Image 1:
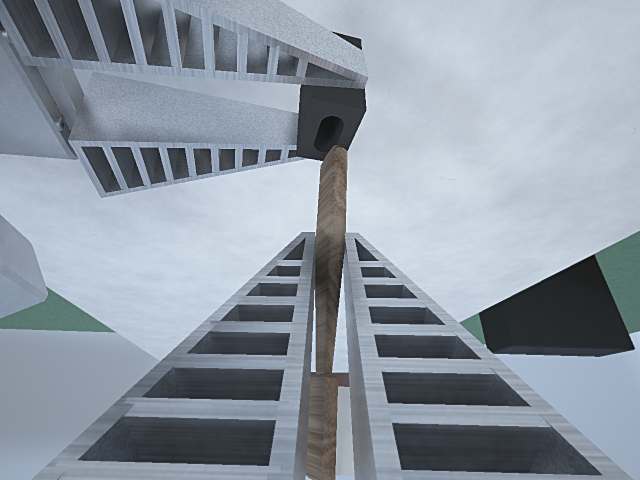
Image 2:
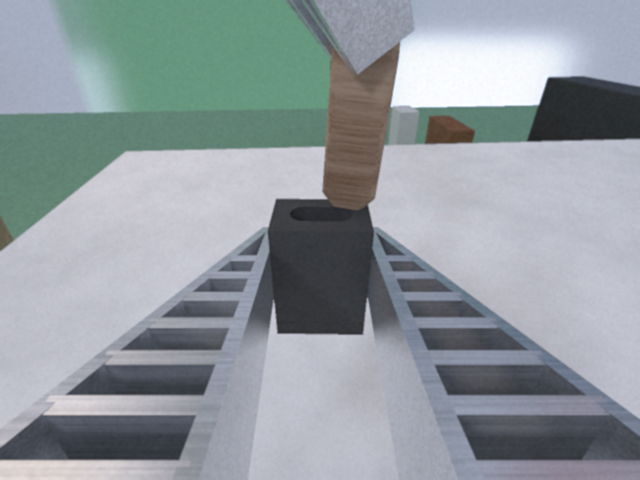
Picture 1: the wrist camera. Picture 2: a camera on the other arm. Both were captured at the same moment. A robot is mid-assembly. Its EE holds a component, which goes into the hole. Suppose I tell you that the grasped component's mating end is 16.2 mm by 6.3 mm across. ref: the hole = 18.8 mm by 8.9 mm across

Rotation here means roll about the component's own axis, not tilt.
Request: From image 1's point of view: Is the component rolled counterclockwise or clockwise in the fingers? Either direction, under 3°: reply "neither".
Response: clockwise
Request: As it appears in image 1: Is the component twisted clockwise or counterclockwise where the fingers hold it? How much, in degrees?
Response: clockwise, 26°
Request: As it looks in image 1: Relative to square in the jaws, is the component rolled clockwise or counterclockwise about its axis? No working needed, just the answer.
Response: clockwise
